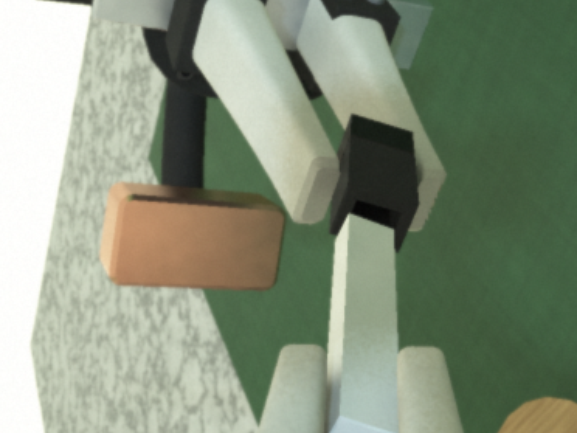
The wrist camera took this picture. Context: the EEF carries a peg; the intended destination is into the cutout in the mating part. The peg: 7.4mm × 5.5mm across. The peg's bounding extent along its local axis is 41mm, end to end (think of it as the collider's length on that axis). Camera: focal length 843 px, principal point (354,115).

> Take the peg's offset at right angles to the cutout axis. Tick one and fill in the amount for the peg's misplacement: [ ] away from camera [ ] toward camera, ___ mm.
Toward camera, 0.8 mm

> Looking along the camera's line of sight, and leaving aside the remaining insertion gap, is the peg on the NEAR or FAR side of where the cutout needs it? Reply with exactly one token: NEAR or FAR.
NEAR

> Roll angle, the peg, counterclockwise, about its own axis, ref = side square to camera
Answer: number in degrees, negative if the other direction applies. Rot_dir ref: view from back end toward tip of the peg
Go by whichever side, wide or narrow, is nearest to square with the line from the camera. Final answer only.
-22

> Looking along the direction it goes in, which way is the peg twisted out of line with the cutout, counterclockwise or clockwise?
It's twisted 5° clockwise out of line.

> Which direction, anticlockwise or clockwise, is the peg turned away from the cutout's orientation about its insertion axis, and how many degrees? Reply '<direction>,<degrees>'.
clockwise,5

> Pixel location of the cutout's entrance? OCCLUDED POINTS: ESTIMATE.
(373,220)

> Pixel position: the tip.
(364,234)

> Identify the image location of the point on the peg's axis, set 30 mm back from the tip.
(362,374)

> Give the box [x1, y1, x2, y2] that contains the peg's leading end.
[335, 212, 393, 255]

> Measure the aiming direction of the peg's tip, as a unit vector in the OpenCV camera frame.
[0.02, -0.45, 0.89]

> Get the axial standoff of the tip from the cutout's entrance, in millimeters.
5.0 mm

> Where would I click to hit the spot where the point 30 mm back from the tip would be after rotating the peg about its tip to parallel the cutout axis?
(362,374)

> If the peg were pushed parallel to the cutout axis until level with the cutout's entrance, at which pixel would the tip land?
(364,216)

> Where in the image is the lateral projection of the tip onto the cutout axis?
(373,238)
